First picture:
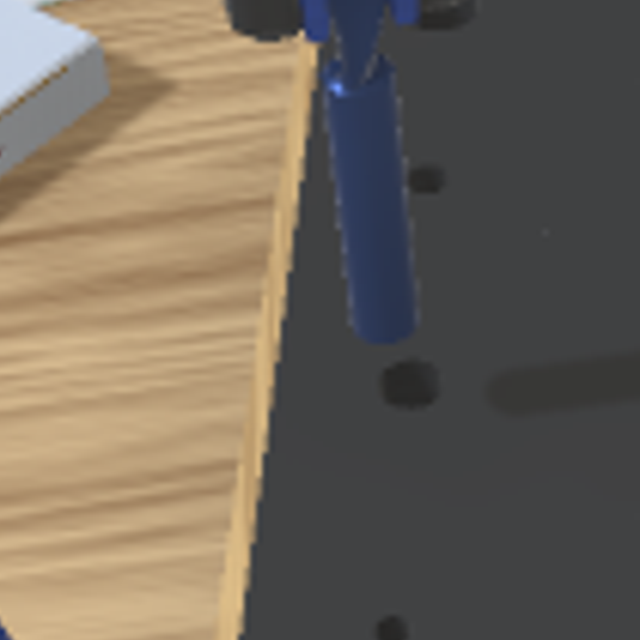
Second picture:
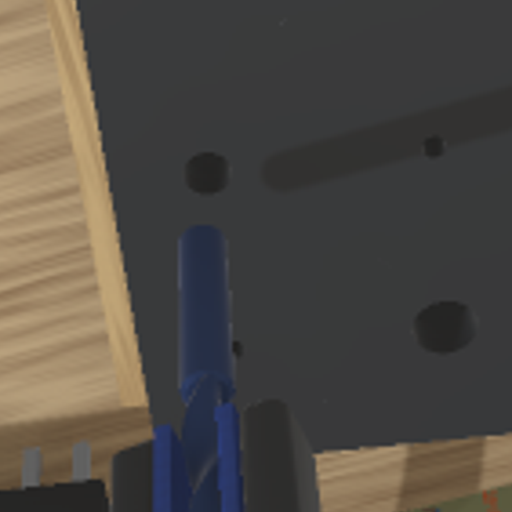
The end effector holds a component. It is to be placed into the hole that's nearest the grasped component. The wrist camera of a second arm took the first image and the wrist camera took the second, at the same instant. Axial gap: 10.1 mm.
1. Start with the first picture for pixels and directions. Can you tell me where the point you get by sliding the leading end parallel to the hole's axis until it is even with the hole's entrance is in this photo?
(395, 409)
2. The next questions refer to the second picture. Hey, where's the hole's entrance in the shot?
(207, 173)
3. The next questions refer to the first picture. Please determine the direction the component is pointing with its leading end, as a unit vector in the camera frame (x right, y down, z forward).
[0.10, 0.79, 0.61]
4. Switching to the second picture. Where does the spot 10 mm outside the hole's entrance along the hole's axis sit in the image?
(209, 219)
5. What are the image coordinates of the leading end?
(202, 242)
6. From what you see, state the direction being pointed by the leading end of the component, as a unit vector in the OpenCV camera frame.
[0.02, -0.53, 0.85]
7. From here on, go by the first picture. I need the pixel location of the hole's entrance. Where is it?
(411, 384)
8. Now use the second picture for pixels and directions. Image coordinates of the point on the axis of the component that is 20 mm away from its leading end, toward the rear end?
(206, 347)
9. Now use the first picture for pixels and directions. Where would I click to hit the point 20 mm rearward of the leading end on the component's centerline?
(366, 145)
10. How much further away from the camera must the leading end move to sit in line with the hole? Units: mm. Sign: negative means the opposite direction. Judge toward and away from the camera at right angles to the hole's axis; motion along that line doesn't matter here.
2.9
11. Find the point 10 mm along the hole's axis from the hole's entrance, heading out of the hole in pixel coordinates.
(403, 301)
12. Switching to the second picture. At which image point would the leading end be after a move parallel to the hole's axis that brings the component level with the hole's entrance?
(200, 195)
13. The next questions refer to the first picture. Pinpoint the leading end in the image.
(386, 325)
